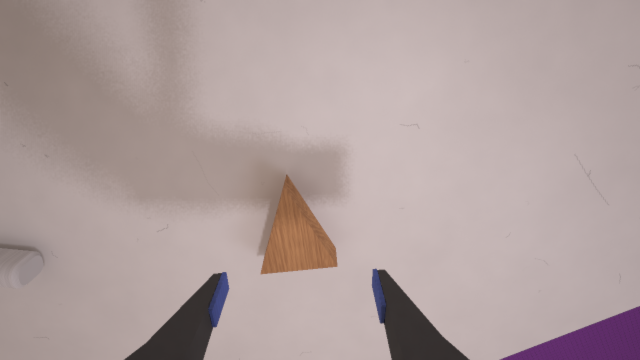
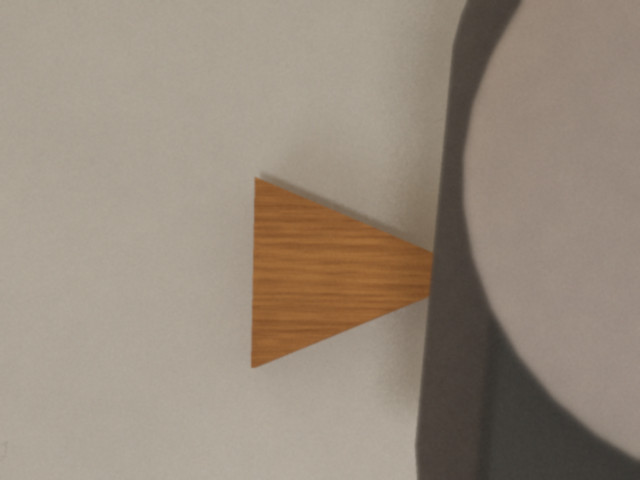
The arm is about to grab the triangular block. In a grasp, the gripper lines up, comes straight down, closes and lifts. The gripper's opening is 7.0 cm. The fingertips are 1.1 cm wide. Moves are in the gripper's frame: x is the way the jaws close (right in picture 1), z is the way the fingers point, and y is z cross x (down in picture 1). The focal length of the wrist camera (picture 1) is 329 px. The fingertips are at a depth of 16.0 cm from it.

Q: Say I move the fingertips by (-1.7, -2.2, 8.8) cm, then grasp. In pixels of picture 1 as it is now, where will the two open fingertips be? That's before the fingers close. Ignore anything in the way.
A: (229, 168) and (329, 166)

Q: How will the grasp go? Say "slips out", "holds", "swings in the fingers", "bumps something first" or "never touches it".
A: never touches it

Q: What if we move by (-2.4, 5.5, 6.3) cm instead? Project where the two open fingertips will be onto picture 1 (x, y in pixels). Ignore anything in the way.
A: (226, 278) and (322, 276)

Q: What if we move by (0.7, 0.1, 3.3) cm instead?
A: (253, 240) and (374, 238)

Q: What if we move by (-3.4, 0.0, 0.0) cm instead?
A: (159, 281) and (303, 278)
